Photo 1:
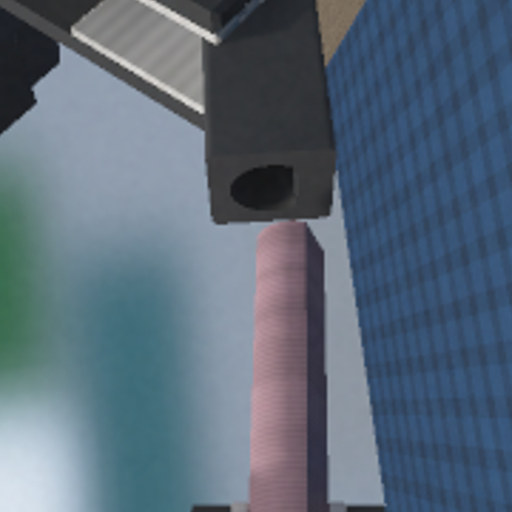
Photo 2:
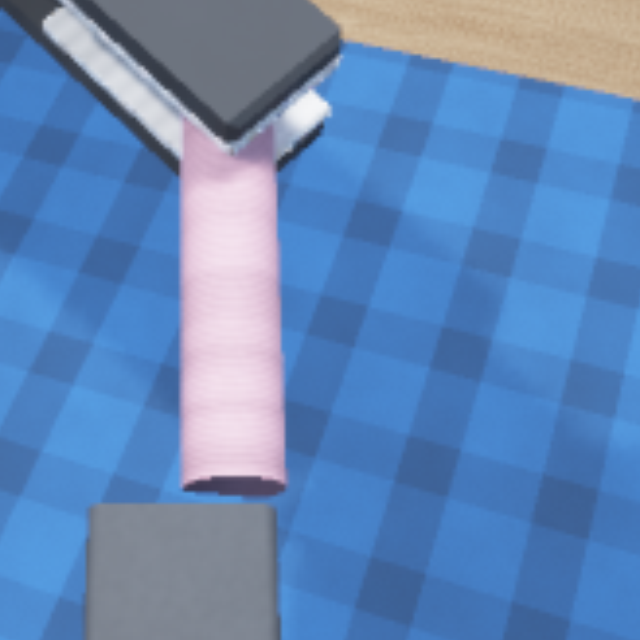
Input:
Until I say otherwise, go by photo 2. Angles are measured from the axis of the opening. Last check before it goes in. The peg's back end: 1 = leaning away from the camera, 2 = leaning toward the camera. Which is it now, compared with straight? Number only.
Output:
2
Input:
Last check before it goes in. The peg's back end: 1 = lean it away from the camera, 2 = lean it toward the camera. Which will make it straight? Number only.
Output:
1
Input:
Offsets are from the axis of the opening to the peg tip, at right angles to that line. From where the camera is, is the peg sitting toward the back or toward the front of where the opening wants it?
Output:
back
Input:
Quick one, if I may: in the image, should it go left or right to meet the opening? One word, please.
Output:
left
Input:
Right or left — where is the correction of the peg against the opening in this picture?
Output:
Left
